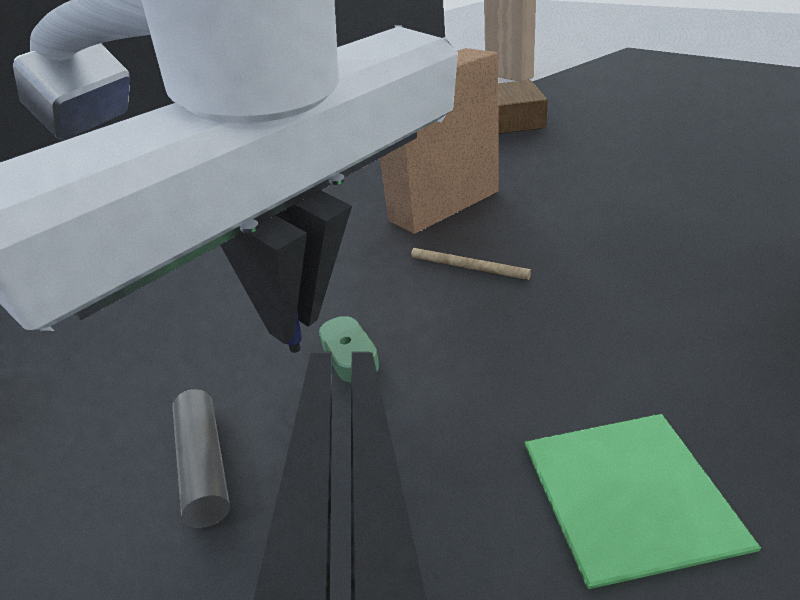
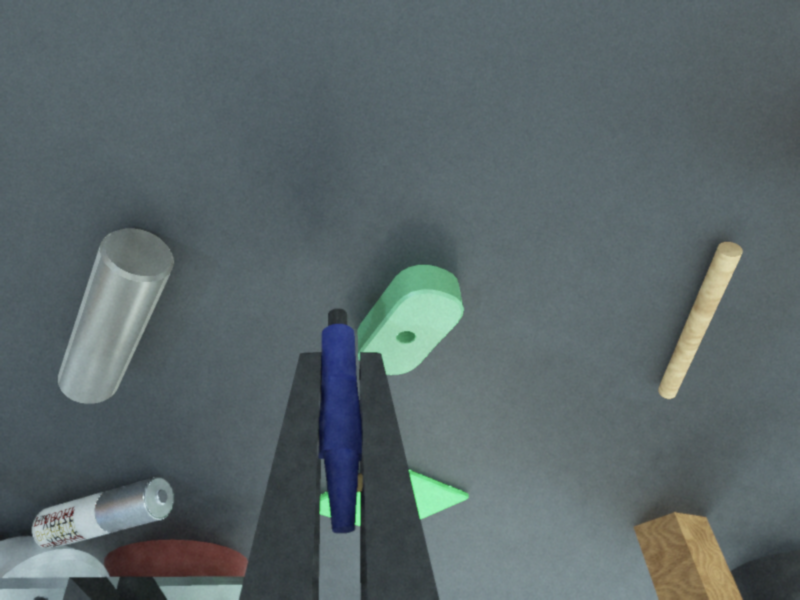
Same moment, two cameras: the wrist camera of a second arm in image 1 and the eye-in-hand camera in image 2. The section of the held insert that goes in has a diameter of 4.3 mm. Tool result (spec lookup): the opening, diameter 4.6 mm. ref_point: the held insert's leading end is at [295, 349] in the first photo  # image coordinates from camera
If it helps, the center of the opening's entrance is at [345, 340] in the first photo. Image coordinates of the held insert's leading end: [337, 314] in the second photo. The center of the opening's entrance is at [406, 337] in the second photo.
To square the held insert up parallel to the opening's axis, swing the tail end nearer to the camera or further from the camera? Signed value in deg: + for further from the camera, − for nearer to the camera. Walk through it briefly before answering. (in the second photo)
If it were straight, the held insert would be seen about 49° from end-on
It's seen about 52° from end-on
Its tail end leans 52 - 49 = 3° further from the camera, so its tip points nearer to the camera
Final answer: -3
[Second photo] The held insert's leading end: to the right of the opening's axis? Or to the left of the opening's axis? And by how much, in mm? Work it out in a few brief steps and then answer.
Tip at [337, 314], opening at [406, 337]
Gap along the axis ≈ 2.2 mm
Pushed straight in, it lands at [337, 306]
Its miss has a component of 66.8 px to the left
Scale that way ≈ 4.34 px/mm
Offset = 66.8 / 4.34 = 15.4 mm
Final answer: 15.4 mm left
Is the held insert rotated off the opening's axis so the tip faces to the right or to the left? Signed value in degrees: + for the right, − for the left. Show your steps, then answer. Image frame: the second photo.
Tip at [337, 314]
30 mm back along its center line: [341, 442]
If it were straight, that would be at [336, 437]
The difference has a component of 4.2 px to the right
At about 5.45 px/mm, that's 4.2 / 5.45 = 0.8 mm
Its tail end leans asin(0.8 / 30) = 2° that way, so its tip points to the left
Final answer: -2
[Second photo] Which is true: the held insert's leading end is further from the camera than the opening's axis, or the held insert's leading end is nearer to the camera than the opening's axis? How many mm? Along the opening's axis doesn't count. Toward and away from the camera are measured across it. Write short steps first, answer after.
The second photo: tip at [337, 314], opening at [406, 337]
The first photo: tip at [295, 349], opening at [345, 340]
Let g be the gap along the axis, d the offset away from the second photo's camera, and s the offset to the right in the second photo
s ≈ -15.4 mm
In the second photo it looks -6.5 mm out along the axis: 0.78 g + 0.62 d + 0.05 s = -6.5
In the first photo it looks 1.0 mm out along the axis: 0.78 g - 0.47 d + 0.42 s = 1.0
Solving: g = 2.3 mm, d = -12.1 mm
Final answer: 12.1 mm nearer
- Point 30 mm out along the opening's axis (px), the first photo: [331, 277]
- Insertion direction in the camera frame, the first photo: [0.11, 0.80, 0.58]
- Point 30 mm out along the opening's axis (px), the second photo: [417, 453]
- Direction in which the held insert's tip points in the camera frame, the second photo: [-0.09, -0.78, 0.62]
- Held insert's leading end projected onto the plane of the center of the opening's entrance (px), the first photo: [296, 353]
